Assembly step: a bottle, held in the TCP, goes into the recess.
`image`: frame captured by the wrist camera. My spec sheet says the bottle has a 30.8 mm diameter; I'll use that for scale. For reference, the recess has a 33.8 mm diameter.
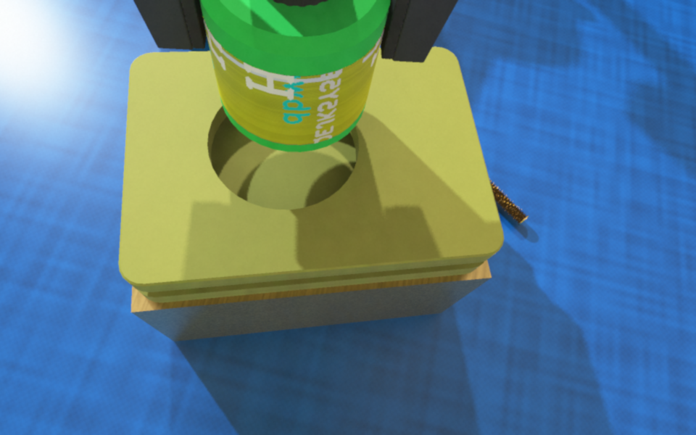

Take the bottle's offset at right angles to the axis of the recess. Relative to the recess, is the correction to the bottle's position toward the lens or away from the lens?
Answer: Toward the lens
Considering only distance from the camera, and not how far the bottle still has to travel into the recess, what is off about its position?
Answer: It is too far from the camera
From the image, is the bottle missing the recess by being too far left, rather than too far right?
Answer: No
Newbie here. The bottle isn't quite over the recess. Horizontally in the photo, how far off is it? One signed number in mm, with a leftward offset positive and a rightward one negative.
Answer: -2.1 mm
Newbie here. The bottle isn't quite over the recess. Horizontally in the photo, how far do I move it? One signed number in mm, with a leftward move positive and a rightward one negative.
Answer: +2.1 mm
